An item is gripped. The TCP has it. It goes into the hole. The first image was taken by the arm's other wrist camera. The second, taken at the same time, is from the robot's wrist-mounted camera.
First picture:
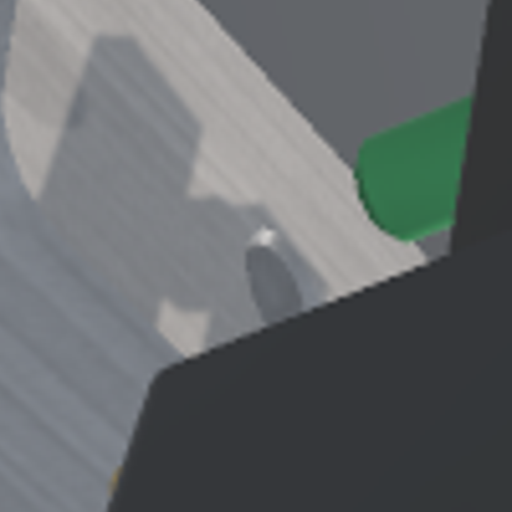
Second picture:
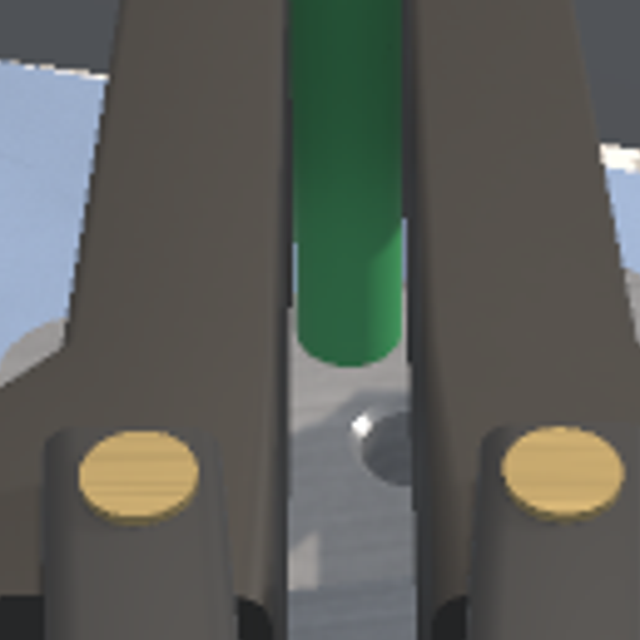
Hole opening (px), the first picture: (284, 293)
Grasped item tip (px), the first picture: (375, 195)
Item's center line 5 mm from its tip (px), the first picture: (454, 163)
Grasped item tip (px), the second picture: (349, 341)
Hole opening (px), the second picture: (413, 441)
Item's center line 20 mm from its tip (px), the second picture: (346, 76)
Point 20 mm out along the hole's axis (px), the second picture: (415, 190)
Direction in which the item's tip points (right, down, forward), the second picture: [0.02, 0.80, 0.60]
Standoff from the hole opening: 8 mm
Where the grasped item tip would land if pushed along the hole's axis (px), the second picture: (350, 441)
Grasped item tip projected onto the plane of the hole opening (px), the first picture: (247, 247)
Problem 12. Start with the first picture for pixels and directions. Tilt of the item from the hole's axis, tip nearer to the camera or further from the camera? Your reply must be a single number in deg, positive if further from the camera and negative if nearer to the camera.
0
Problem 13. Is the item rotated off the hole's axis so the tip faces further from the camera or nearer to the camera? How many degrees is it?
0°
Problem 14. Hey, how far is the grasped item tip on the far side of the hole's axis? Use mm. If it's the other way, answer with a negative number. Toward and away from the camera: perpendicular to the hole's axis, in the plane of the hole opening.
-2
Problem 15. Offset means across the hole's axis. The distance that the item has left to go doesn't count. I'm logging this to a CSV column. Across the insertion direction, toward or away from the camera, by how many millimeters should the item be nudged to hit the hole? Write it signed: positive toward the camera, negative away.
-2
